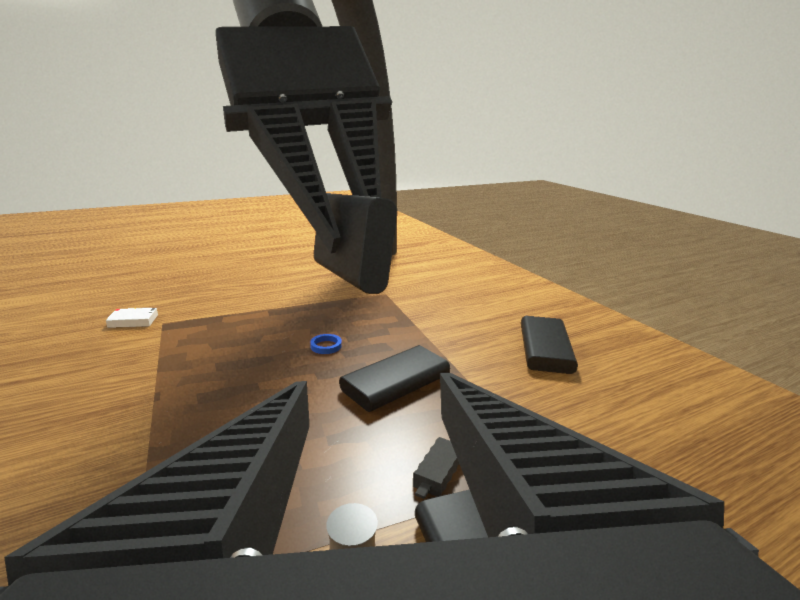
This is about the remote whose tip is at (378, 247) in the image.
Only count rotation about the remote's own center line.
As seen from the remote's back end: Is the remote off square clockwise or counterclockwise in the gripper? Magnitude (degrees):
15 degrees counterclockwise
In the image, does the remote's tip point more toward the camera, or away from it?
toward
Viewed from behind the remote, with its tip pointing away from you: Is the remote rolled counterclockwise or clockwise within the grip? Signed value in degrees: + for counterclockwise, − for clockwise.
15
